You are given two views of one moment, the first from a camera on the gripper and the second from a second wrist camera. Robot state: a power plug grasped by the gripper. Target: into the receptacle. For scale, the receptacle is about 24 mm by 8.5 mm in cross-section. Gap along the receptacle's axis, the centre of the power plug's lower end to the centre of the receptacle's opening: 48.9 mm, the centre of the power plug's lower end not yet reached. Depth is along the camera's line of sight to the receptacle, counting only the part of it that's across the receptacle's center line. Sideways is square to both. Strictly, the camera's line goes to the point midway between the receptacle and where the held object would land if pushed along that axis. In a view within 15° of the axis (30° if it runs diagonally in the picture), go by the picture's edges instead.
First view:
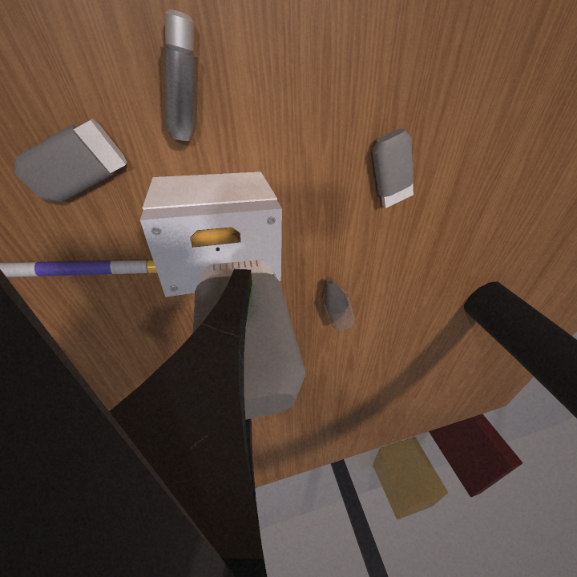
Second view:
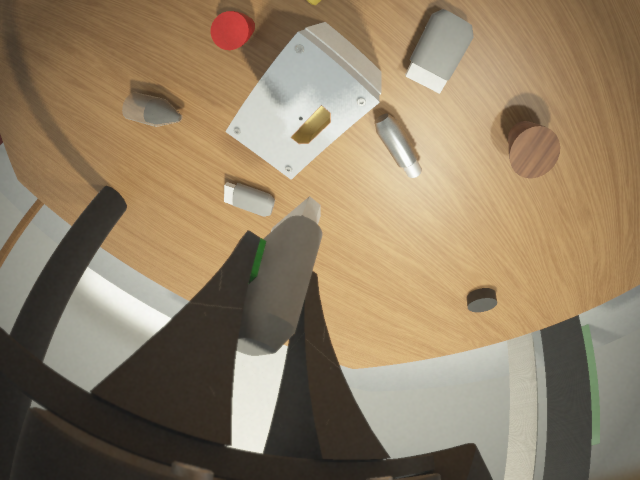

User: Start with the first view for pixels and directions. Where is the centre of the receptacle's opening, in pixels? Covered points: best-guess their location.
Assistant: [215, 236]

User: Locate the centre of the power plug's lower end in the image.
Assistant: [236, 270]

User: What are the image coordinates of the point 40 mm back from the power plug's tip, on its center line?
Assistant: [248, 370]

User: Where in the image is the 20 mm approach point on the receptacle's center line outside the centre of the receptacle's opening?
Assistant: [218, 257]

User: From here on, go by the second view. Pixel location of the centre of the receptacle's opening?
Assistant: [312, 127]

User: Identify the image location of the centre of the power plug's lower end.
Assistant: [298, 219]

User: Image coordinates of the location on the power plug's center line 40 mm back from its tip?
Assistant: [260, 316]

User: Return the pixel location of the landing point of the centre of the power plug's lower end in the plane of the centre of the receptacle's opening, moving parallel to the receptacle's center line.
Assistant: [323, 149]

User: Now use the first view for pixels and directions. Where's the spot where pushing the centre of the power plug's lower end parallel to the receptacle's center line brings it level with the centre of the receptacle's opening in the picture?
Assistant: [224, 213]

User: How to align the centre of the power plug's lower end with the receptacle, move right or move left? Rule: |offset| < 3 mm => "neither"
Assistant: Left

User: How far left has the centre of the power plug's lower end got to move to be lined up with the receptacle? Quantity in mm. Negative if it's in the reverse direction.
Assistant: +5.9

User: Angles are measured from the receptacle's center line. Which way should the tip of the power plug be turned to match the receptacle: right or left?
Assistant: Left

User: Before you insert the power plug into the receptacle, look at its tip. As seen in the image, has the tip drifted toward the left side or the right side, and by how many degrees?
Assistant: The right side, 2.7 degrees

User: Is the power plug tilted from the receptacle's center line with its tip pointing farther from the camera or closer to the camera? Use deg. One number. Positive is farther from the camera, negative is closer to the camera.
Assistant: -2.8

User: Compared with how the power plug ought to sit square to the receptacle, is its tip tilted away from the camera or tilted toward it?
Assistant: Toward it

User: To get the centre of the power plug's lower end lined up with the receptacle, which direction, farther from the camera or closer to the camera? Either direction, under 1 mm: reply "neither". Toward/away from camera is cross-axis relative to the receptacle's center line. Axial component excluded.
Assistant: Farther

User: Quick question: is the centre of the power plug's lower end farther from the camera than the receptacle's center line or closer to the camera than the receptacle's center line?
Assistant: Closer

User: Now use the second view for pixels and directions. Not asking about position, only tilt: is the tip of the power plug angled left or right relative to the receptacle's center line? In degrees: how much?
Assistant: Right, 1.8°

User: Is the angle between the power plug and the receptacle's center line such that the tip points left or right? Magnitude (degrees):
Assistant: Right, 1.8°
